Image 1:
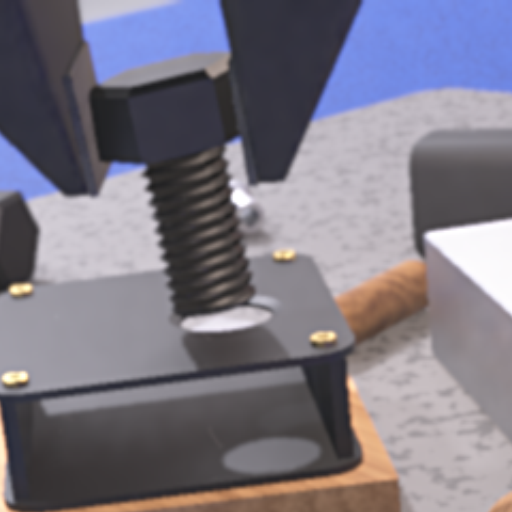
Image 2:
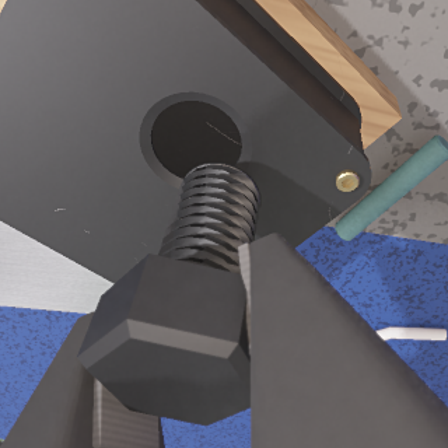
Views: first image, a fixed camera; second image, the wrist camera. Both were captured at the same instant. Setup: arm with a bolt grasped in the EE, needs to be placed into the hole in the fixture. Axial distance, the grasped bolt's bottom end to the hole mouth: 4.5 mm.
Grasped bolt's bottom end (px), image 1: [214, 303]
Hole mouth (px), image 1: [225, 312]
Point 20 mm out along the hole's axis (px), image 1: [214, 206]
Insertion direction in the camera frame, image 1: [0.14, 0.92, 0.38]
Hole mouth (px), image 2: [196, 146]
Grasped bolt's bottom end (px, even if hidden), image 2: [221, 193]
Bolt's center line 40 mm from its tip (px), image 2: [177, 371]
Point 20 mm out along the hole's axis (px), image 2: [181, 213]
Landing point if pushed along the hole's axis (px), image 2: [223, 180]
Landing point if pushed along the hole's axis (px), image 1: [217, 327]

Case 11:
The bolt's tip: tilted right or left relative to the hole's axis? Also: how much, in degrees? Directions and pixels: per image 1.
Right, 5.8°

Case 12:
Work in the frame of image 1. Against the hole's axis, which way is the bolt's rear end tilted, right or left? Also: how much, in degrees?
Left, 5.8°

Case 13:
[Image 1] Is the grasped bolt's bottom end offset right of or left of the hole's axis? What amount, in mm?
Left, 1.9 mm

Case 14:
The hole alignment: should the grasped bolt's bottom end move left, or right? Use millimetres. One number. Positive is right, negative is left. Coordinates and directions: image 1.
1.9

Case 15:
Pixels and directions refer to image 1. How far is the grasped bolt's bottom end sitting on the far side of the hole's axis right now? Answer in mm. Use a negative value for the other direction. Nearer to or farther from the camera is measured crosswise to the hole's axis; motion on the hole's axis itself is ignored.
-8.6

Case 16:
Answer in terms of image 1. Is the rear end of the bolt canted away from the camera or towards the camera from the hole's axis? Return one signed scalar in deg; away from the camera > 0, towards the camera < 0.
0.9

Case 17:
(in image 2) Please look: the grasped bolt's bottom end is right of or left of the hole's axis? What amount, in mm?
Right, 6.2 mm

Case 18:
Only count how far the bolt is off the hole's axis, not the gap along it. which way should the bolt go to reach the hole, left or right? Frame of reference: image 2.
left
